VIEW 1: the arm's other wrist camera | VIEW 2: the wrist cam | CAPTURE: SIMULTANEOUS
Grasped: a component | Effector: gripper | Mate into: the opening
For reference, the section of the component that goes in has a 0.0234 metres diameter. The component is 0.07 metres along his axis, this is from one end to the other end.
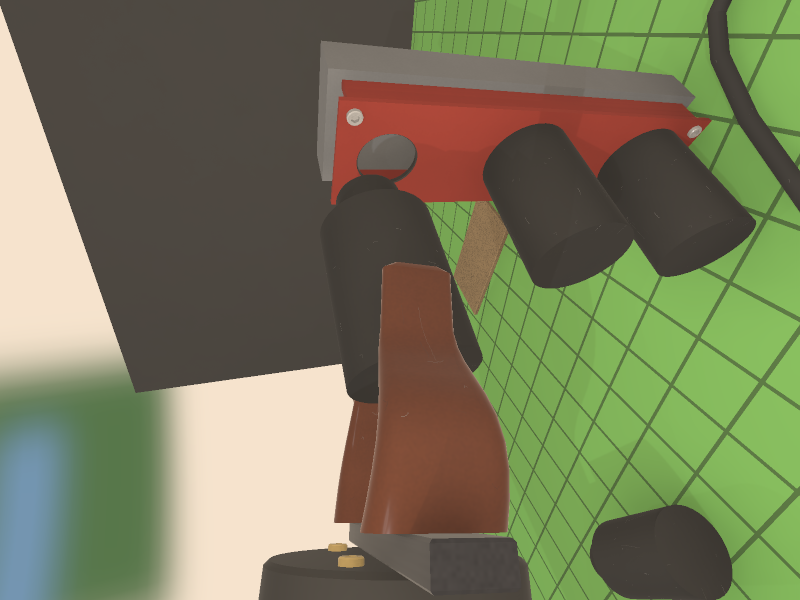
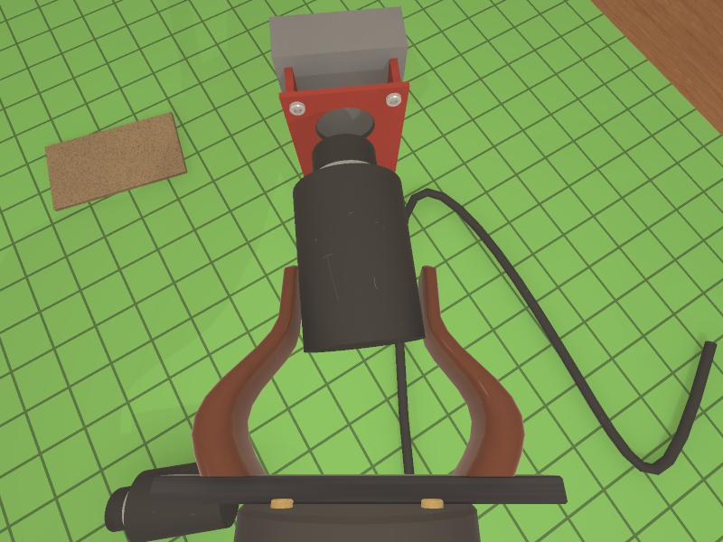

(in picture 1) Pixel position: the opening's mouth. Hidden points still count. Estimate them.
(387, 160)
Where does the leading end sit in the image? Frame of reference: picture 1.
(367, 198)
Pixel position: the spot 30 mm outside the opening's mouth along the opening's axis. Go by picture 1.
(405, 216)
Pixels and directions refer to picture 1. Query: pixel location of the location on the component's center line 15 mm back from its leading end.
(375, 229)
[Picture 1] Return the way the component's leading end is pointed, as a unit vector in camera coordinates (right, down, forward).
[-0.24, -0.82, 0.51]
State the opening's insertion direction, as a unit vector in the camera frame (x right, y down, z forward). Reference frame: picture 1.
[-0.24, -0.82, 0.51]
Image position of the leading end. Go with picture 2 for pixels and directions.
(343, 152)
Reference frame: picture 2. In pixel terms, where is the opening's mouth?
(345, 127)
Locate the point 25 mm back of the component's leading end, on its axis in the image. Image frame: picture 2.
(350, 214)
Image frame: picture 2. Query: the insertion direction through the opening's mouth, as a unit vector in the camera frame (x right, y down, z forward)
[-0.12, -0.96, 0.26]
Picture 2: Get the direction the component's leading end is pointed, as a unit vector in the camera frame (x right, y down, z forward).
[-0.12, -0.96, 0.26]
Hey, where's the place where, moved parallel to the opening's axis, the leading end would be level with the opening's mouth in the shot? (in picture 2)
(338, 110)
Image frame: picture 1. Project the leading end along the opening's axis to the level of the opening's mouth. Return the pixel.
(358, 165)
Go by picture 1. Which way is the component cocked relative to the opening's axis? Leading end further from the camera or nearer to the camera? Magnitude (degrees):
0 degrees
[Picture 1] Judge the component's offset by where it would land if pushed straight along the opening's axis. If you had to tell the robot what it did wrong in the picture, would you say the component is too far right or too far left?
I'd say it's too far left.
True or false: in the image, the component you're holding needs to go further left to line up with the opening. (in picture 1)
False
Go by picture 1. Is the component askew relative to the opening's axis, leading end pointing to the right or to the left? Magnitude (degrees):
0 degrees
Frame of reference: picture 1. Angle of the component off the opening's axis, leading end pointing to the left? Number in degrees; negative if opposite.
0
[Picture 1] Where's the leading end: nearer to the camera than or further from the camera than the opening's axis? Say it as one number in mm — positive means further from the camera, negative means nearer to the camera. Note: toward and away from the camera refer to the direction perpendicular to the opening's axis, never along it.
-2.1
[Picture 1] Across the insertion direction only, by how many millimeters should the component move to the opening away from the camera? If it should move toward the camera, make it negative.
+2.1 mm
